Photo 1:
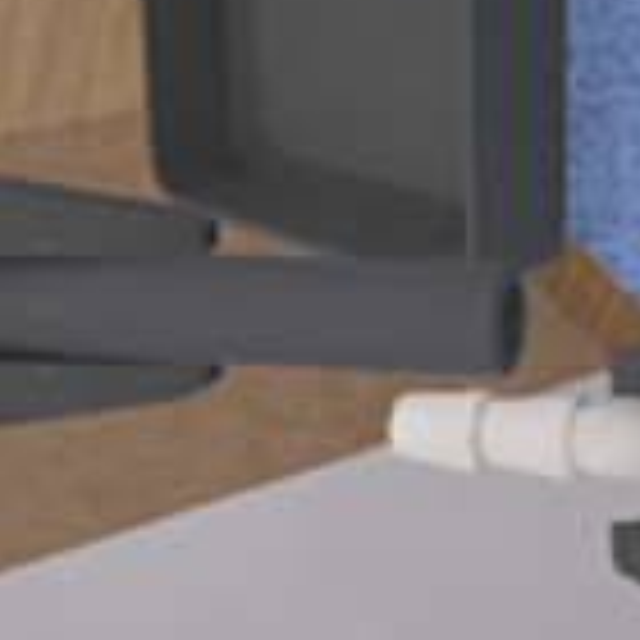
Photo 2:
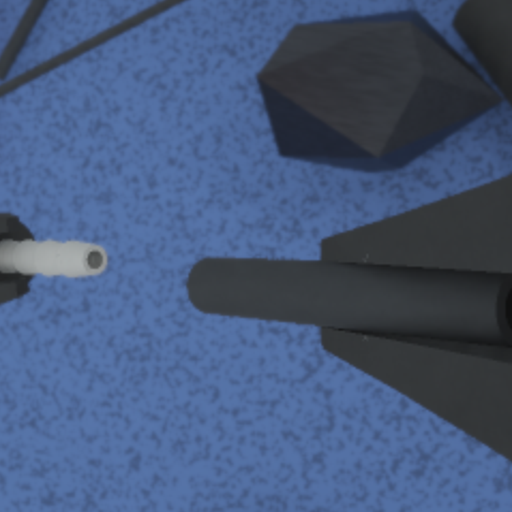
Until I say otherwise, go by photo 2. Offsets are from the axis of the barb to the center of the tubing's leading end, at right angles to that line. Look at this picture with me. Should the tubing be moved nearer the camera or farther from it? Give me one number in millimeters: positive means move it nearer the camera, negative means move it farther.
+17.4 mm

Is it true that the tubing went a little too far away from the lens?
Yes

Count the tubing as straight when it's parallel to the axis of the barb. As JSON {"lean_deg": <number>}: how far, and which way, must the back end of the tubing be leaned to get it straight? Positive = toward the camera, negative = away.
{"lean_deg": -5}

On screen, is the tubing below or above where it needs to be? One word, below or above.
below
